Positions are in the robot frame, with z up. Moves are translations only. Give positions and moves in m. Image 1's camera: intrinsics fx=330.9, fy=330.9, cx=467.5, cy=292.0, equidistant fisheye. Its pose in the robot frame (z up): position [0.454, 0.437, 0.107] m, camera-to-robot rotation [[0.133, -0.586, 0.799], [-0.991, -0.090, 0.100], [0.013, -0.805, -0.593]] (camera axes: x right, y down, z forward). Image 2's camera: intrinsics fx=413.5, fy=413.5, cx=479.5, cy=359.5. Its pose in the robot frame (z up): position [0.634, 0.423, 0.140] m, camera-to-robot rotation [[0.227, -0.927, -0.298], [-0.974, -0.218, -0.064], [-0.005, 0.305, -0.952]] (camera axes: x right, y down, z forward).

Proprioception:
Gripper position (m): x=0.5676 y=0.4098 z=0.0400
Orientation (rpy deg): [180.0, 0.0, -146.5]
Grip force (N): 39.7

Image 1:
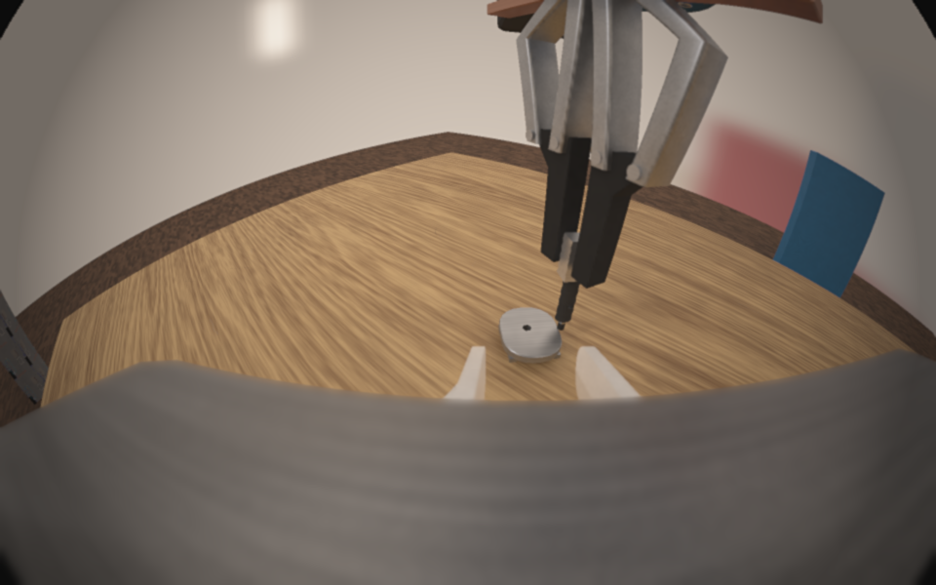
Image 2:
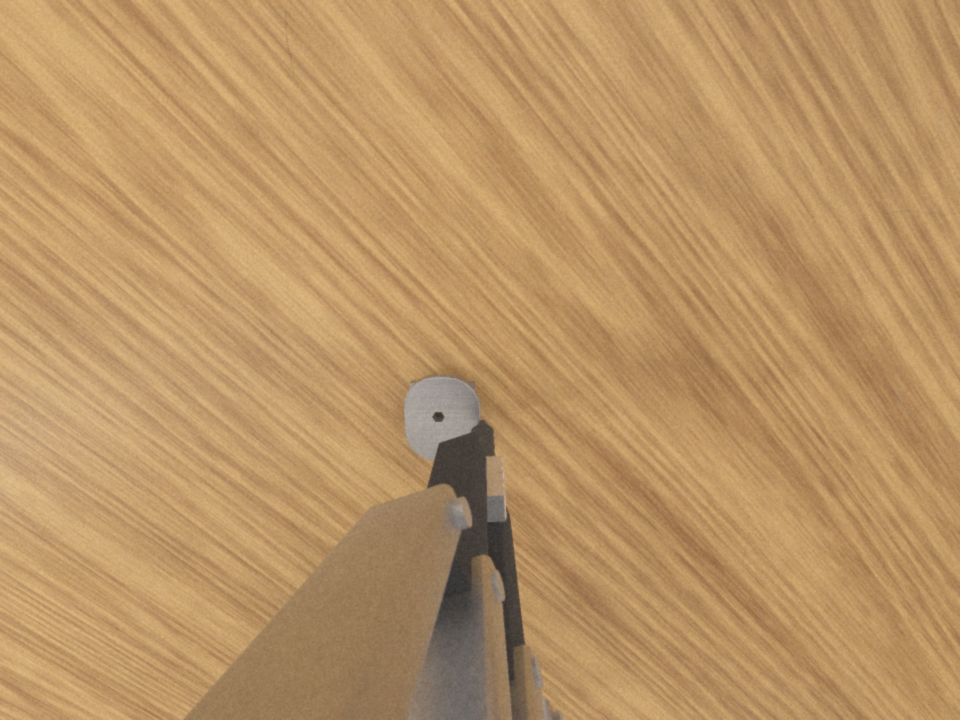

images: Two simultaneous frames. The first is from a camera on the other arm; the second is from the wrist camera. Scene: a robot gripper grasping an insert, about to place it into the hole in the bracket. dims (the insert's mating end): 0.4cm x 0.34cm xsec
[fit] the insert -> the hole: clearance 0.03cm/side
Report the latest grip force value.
39.7 N

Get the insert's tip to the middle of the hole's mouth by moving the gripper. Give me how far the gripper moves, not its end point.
x=-0.0012 y=0.0158 z=-0.0006
